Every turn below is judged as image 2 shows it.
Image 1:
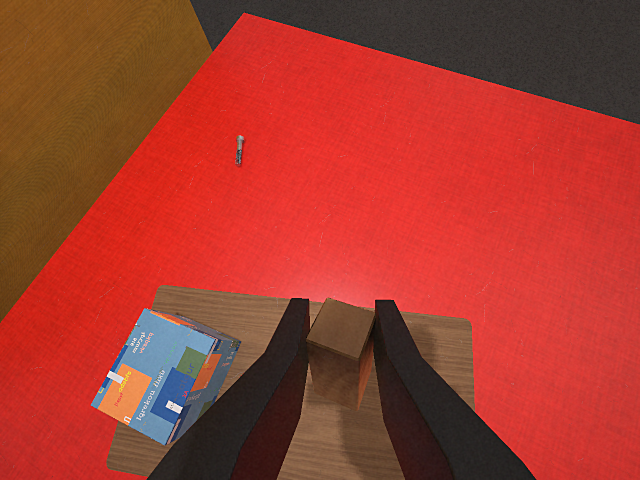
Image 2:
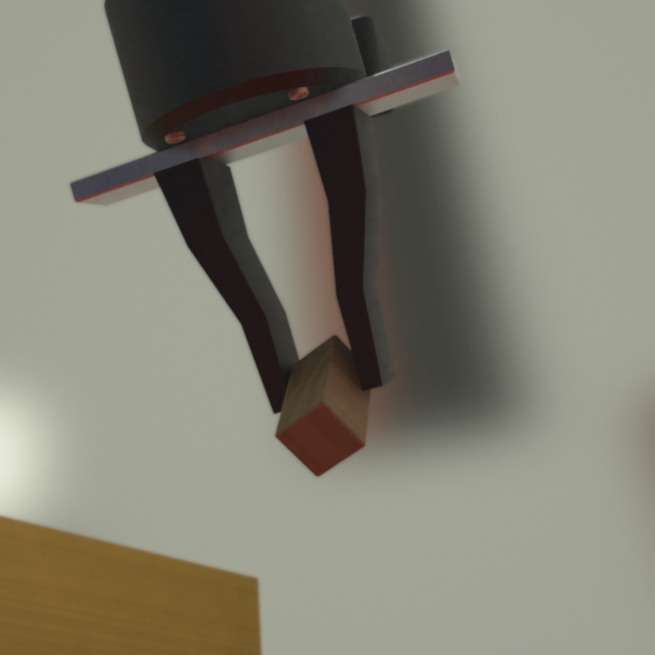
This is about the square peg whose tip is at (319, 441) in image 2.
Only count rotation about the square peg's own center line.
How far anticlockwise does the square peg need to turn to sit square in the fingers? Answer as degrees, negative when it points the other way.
-21
